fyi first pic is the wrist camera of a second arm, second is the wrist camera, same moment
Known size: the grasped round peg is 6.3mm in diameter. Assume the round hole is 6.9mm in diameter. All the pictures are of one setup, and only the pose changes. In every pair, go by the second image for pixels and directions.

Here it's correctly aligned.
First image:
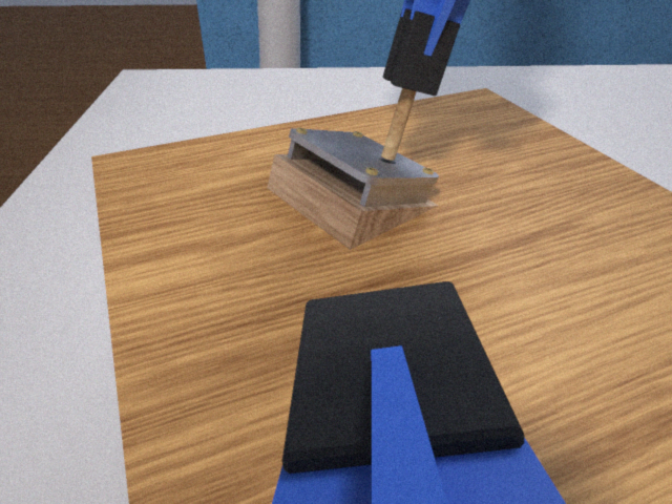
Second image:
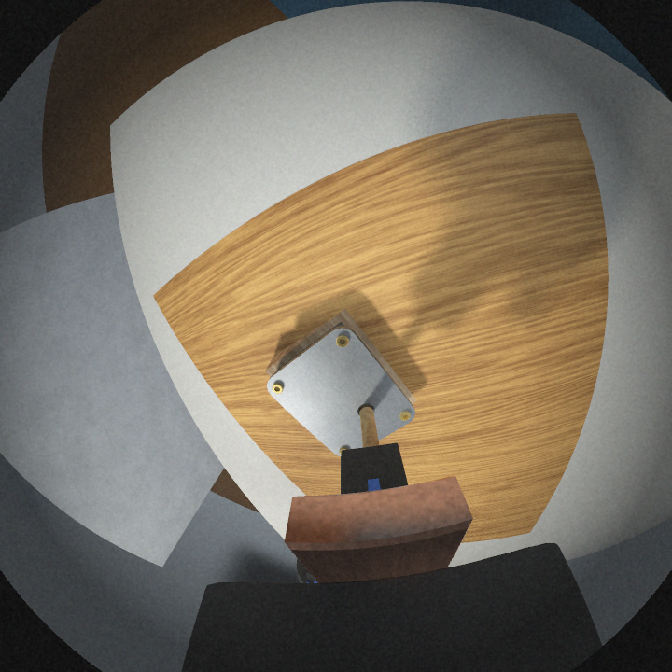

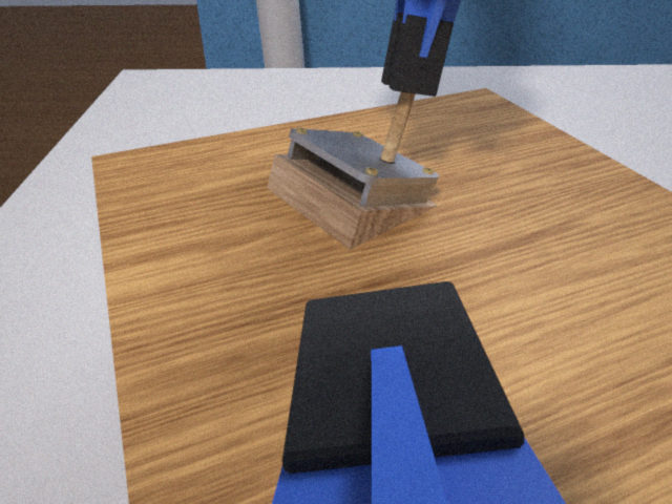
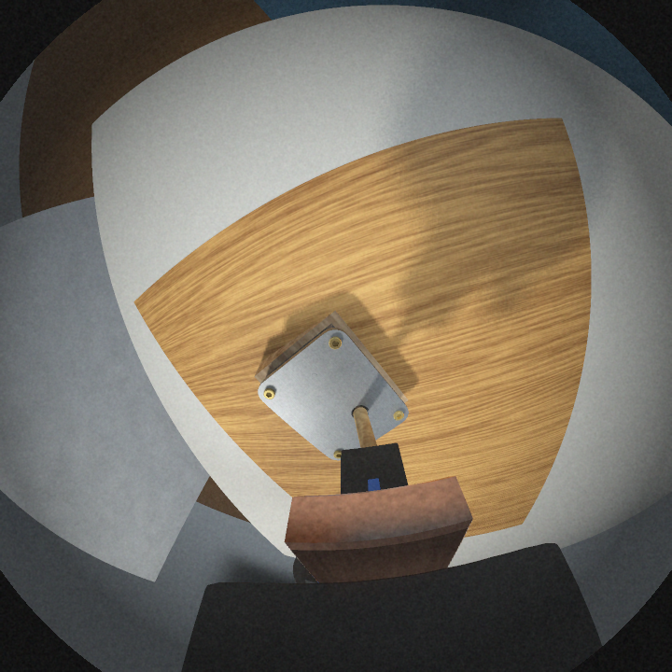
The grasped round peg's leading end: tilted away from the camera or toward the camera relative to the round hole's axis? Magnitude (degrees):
0°
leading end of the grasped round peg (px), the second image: (360, 413)
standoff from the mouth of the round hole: 0.3 mm

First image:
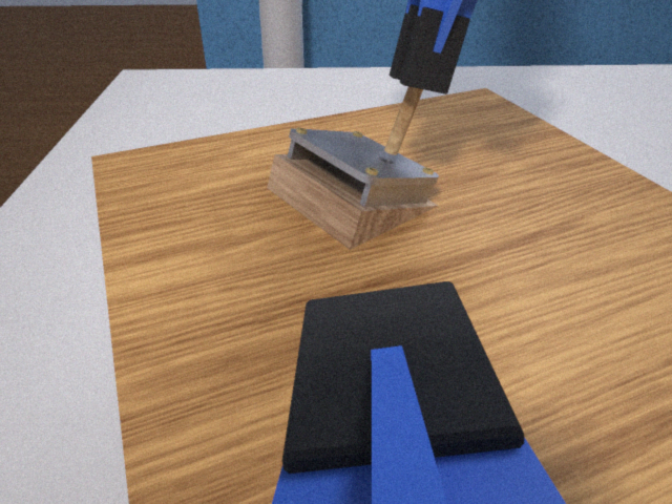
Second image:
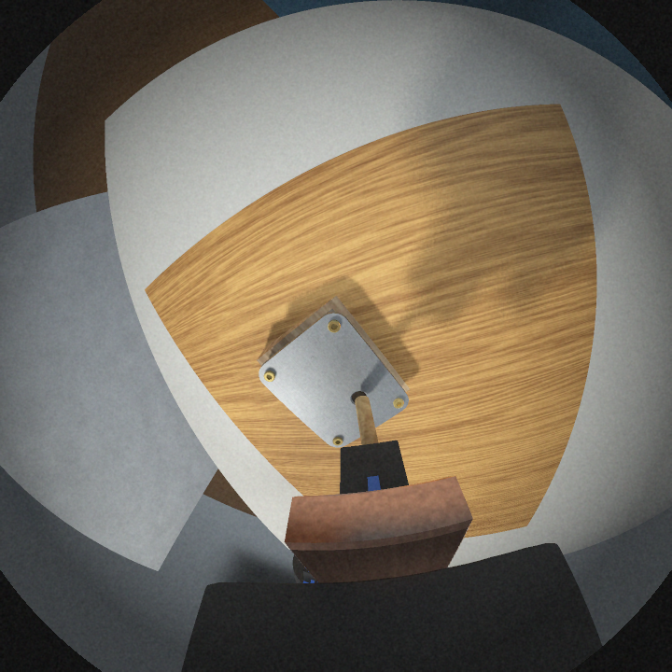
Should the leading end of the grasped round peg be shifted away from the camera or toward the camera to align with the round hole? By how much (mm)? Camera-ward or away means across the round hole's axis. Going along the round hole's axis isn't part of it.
away, 1.1 mm
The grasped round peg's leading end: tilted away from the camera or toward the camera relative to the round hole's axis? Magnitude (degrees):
toward, 10°
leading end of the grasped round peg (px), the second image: (362, 400)
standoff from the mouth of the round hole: 4.0 mm
